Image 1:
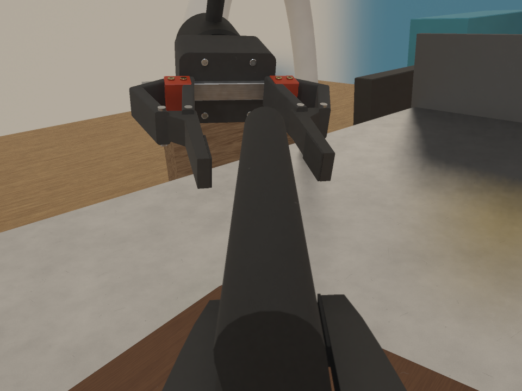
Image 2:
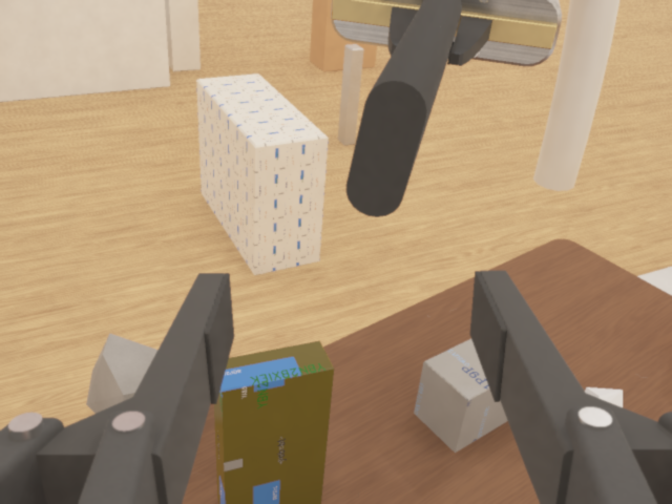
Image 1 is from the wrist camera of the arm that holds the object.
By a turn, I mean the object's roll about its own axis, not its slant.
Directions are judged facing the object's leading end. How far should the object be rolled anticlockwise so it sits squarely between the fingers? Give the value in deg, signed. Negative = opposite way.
+7
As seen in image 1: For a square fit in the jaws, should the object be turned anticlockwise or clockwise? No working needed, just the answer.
clockwise
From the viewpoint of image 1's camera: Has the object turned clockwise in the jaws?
no
